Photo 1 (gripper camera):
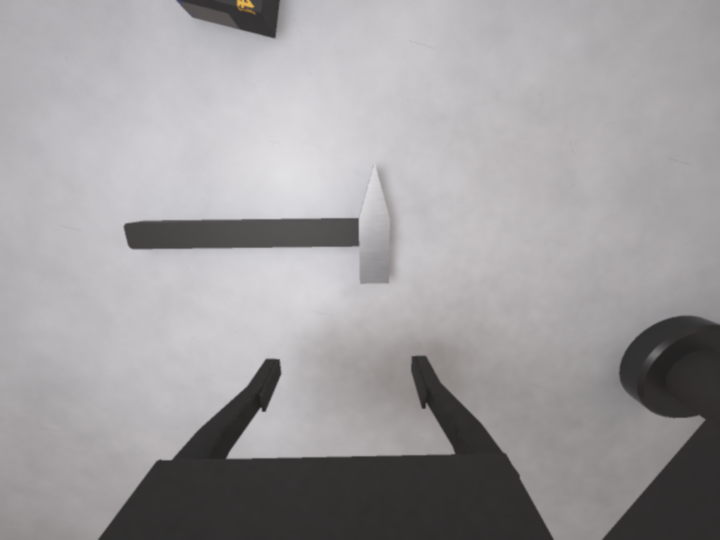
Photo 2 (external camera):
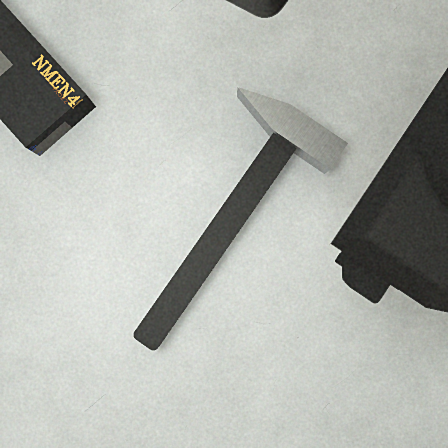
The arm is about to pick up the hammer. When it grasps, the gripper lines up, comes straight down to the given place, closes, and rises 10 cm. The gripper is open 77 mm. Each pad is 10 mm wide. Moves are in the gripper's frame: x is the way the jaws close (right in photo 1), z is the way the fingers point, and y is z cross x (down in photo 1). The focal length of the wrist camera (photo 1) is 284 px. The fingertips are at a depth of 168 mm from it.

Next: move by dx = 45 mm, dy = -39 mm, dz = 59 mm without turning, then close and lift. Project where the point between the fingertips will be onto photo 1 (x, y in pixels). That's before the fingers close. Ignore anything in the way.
(407, 272)

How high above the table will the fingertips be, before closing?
14 mm

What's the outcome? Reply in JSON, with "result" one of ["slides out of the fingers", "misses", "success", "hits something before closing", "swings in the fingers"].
{"result": "success"}
